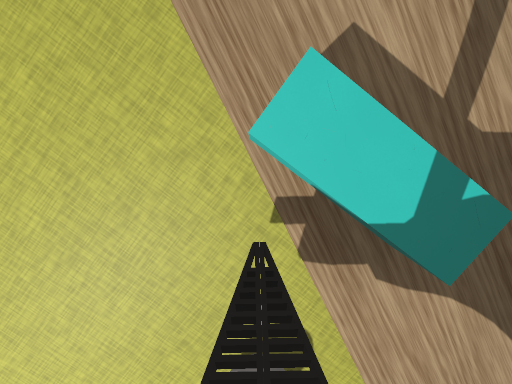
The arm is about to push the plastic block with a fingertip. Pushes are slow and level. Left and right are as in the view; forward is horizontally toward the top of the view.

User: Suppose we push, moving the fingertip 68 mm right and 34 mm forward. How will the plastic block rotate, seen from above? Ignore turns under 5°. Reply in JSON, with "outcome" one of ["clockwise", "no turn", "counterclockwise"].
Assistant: {"outcome": "counterclockwise"}
